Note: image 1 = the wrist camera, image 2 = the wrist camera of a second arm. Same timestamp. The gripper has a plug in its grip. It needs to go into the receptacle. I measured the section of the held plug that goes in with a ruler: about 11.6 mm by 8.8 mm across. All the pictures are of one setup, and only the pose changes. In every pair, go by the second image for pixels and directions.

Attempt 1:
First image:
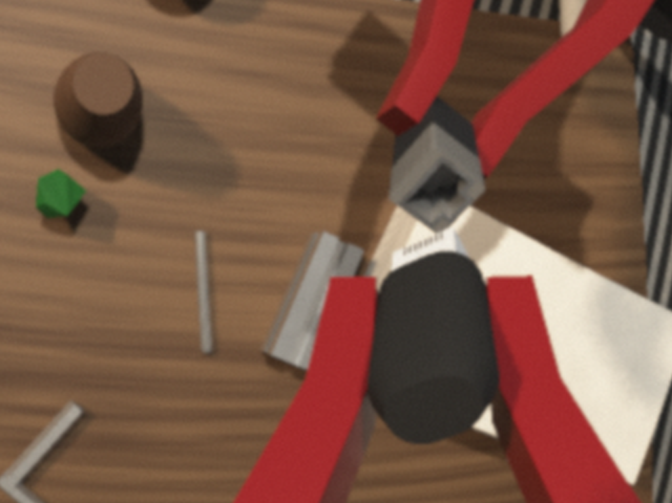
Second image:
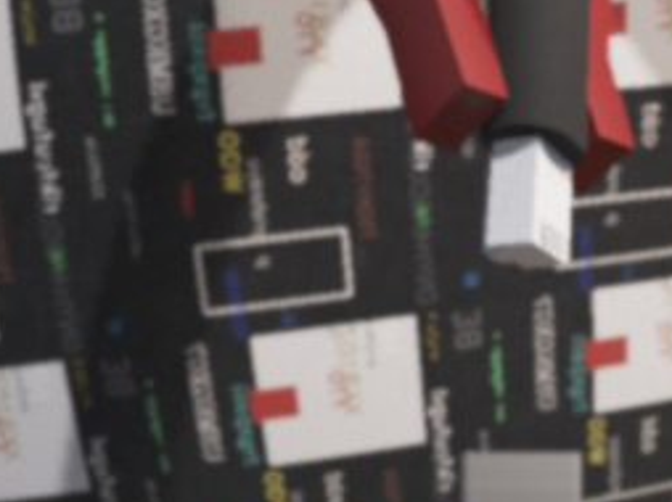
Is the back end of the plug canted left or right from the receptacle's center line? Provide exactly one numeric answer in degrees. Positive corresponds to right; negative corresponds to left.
3
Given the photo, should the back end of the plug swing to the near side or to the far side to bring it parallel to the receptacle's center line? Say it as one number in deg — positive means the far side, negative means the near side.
3
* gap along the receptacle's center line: 28 mm

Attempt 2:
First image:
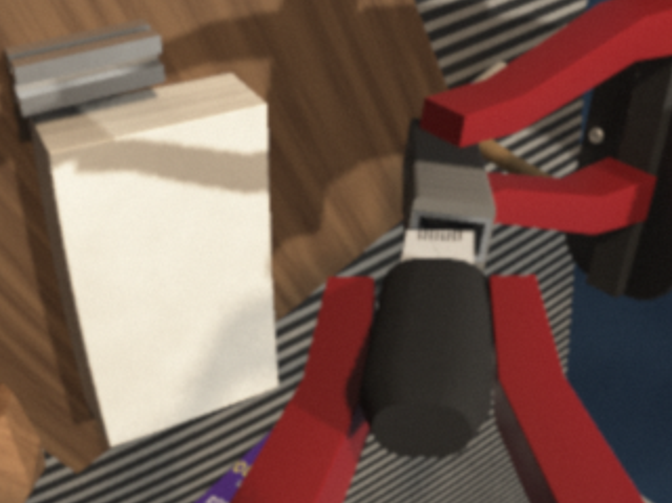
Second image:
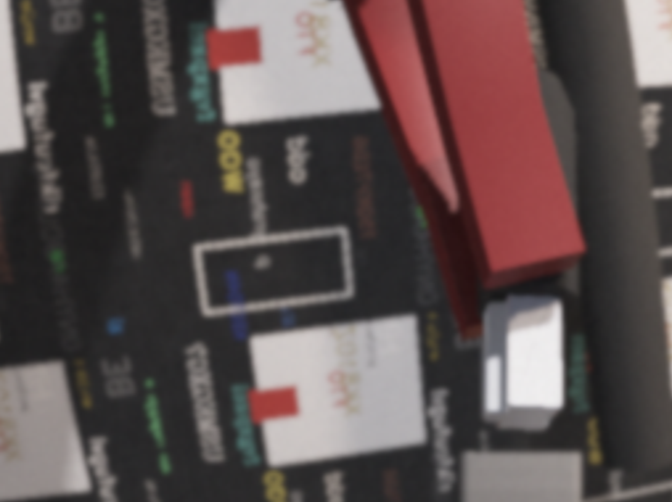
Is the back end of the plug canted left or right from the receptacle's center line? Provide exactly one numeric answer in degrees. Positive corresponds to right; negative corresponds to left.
0
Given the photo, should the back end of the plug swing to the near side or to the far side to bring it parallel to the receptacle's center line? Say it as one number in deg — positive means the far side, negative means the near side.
-6
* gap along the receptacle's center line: 6 mm

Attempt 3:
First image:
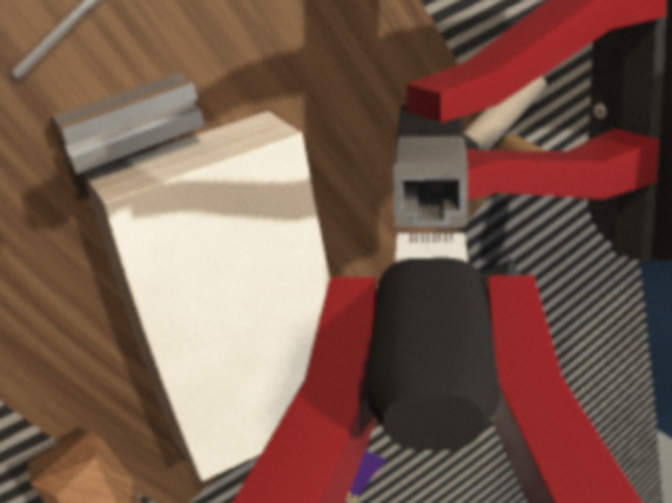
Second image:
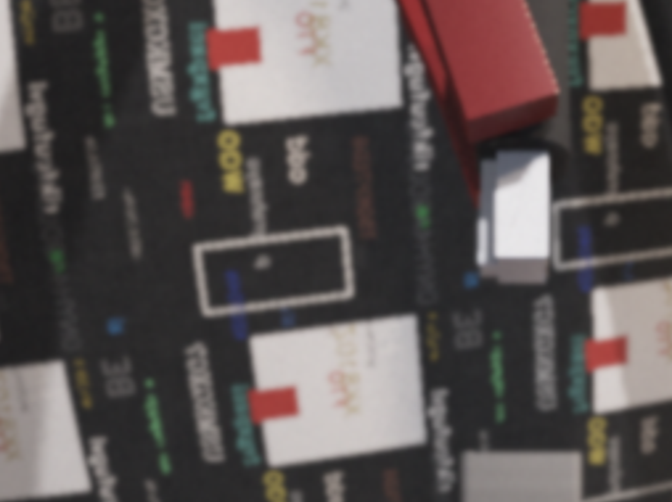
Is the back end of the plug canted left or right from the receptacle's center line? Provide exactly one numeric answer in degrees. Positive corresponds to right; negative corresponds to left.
0
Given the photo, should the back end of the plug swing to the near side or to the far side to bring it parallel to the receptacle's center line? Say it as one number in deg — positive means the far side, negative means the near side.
0
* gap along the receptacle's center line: 25 mm

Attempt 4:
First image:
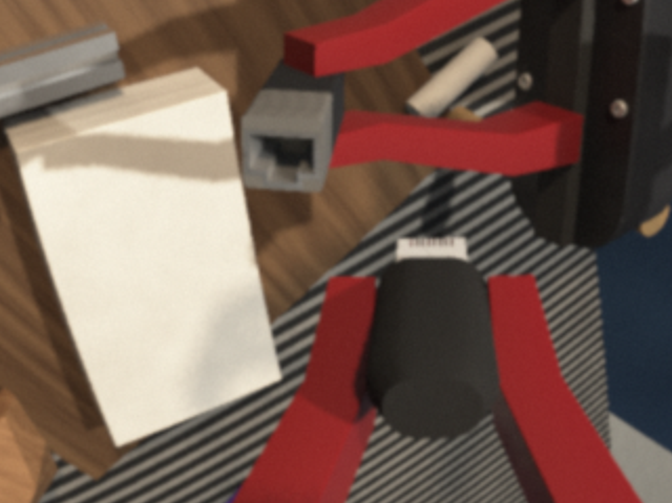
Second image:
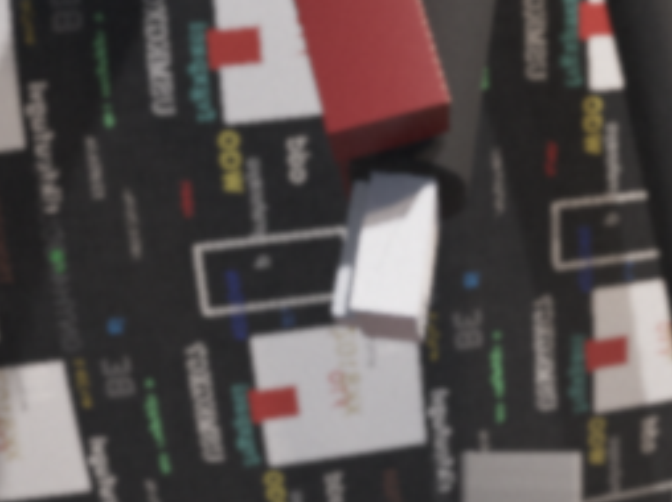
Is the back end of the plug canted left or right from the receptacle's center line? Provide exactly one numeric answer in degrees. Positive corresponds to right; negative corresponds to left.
5
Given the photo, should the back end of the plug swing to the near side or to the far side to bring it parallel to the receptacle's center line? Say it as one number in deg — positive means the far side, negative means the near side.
0
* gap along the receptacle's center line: 10 mm
